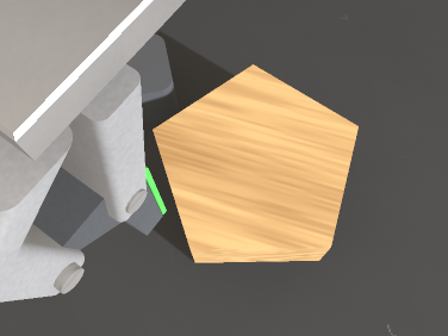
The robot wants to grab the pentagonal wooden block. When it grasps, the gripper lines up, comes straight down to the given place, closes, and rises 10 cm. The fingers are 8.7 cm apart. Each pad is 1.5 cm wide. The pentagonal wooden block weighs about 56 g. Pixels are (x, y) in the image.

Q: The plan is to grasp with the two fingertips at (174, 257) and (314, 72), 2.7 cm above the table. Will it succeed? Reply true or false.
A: false
